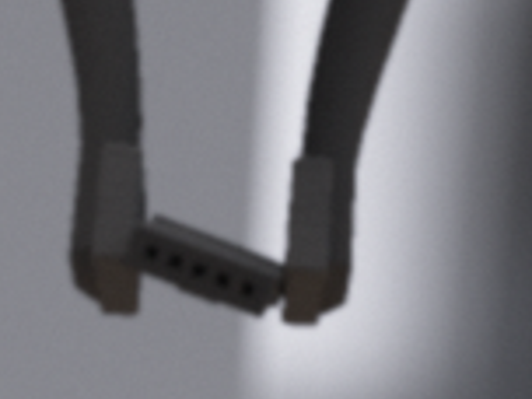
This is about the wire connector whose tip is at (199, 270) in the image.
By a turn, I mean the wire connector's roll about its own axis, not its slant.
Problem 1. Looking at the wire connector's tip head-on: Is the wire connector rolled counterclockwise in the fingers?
no
